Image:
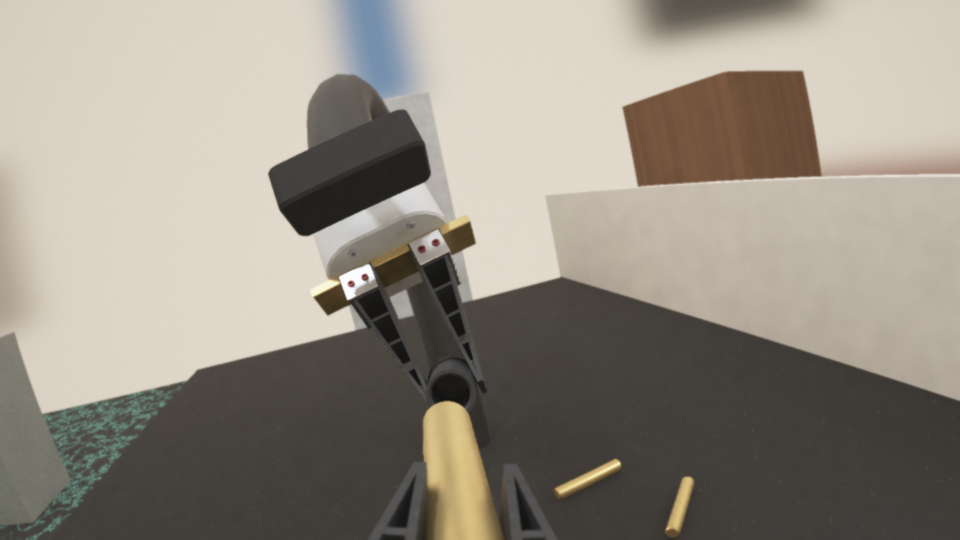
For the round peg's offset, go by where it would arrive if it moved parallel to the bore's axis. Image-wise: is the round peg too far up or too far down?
Too far up
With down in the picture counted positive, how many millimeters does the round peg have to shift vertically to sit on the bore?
4.2 mm
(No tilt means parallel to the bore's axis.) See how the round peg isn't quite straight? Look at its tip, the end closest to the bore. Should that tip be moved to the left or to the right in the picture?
Right
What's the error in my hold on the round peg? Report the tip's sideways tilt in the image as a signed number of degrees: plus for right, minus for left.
-4°
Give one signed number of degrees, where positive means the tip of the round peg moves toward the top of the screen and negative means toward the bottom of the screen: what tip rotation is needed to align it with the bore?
-8
